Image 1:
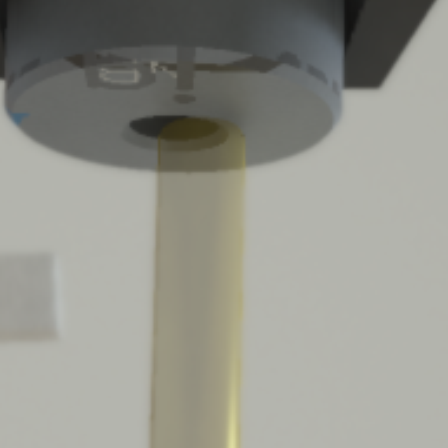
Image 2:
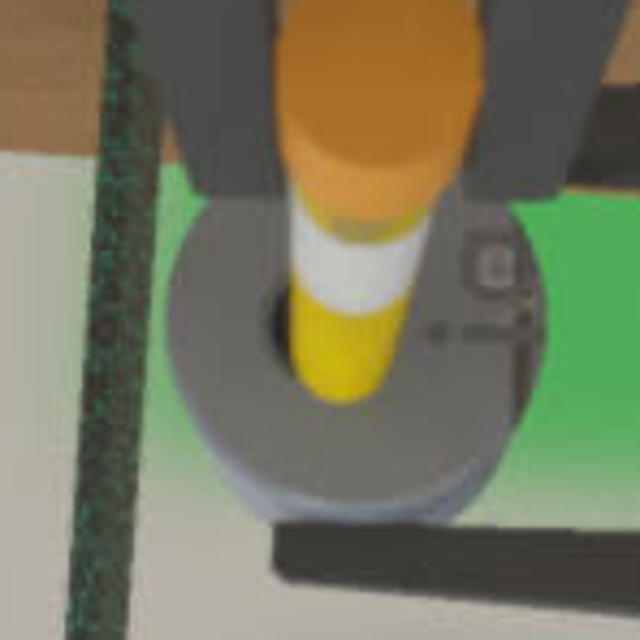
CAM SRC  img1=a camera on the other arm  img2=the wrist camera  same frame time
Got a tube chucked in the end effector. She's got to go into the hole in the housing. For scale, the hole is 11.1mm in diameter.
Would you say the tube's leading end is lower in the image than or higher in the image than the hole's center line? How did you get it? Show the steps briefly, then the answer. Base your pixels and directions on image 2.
Tip at (342, 353), hole at (323, 320)
Gap along the axis ≈ 0.3 mm
Pushed straight in, it lands at (342, 353)
Its miss has a component of 32.9 px down in the image
Scale that way ≈ 9.66 px/mm
Offset = 32.9 / 9.66 = 3.4 mm
Final answer: lower

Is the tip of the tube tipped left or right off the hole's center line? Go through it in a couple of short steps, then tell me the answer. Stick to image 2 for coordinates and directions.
Tip at (342, 353)
50 mm back along its center line: (361, 212)
If it were straight, that would be at (334, 212)
The difference has a component of 26.3 px right
At about 13.03 px/mm, that's 26.3 / 13.03 = 2.0 mm
Its tail end leans asin(2.0 / 50) = 2° that way, so its tip points left
Final answer: left

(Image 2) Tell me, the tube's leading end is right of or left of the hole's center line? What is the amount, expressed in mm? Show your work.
Tip at (342, 353), hole at (323, 320)
Gap along the axis ≈ 0.3 mm
Pushed straight in, it lands at (342, 353)
Its miss has a component of 19.2 px right
Scale that way ≈ 9.63 px/mm
Offset = 19.2 / 9.63 = 2.0 mm
Final answer: 2.0 mm right
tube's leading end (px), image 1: (201, 132)
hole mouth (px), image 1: (174, 134)
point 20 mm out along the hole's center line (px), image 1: (169, 295)
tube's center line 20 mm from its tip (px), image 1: (198, 294)
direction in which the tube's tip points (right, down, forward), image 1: [0.03, -0.99, 0.12]
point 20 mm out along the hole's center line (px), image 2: (318, 270)
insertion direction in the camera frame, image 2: [0.02, -0.01, 1.00]
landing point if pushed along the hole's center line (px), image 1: (202, 129)

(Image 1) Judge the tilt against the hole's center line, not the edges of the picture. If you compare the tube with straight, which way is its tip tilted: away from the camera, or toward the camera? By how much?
Away from the camera, 2 degrees

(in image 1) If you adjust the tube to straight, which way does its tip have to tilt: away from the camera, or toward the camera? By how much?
Toward the camera, 2 degrees
